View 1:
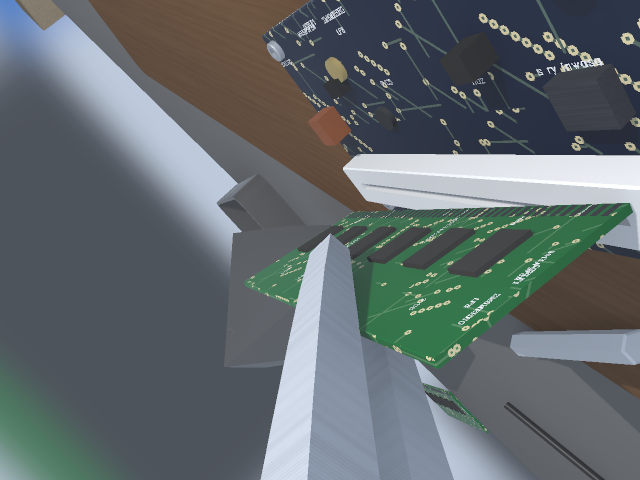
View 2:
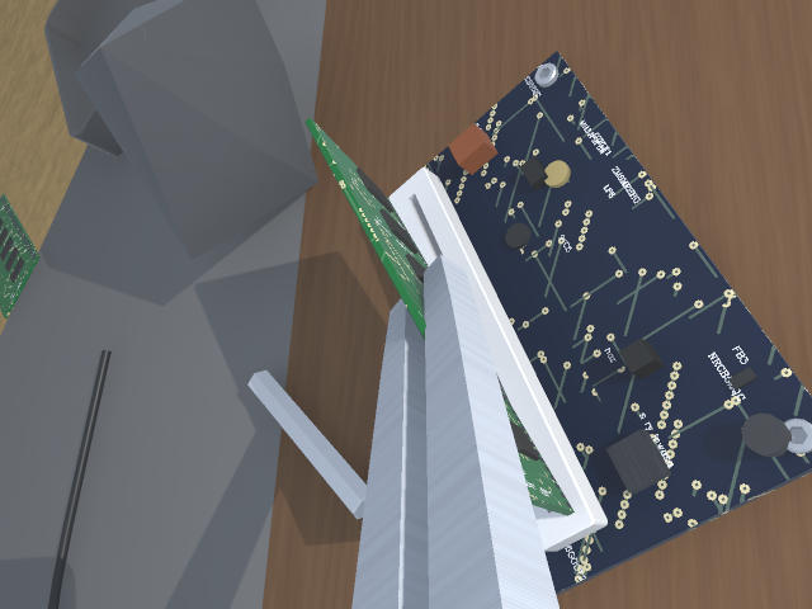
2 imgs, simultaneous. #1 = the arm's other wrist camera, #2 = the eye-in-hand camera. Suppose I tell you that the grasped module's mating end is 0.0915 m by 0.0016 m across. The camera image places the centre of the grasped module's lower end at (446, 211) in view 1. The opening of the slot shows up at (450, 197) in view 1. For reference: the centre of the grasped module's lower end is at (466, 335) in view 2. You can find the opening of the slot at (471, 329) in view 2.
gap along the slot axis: 4.3 mm
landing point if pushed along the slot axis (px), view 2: (476, 340)
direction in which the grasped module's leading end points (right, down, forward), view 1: [0.80, -0.51, 0.32]
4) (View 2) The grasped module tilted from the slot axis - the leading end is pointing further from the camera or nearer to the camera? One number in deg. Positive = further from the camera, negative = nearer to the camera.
+11
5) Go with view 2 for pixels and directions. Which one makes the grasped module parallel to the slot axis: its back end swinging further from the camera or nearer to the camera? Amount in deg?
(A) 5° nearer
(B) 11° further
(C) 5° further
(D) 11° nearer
B
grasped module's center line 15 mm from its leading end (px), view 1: (395, 245)
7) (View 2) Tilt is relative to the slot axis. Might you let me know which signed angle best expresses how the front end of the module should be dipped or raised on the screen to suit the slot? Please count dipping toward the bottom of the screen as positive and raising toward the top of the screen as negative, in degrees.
-8°
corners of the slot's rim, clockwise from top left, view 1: (362, 183), (616, 213), (622, 225), (366, 189)
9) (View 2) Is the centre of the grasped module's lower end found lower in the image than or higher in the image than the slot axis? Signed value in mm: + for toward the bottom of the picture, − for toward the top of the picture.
+1.9
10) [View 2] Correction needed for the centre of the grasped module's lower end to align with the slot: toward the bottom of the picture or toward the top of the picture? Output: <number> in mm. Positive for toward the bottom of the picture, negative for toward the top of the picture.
-1.9
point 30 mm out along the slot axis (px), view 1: (360, 287)
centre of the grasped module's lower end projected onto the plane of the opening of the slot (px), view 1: (458, 198)
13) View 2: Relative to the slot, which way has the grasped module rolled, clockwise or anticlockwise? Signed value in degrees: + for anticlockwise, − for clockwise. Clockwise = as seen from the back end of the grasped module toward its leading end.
+5
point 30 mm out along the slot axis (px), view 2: (393, 295)
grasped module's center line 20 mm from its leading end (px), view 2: (433, 308)
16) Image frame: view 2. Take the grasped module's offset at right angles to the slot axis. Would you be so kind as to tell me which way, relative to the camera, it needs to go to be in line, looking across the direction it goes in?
Away from the camera
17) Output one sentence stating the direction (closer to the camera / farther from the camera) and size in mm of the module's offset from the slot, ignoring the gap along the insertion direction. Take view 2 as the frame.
The module is 2.4 mm closer to the camera.
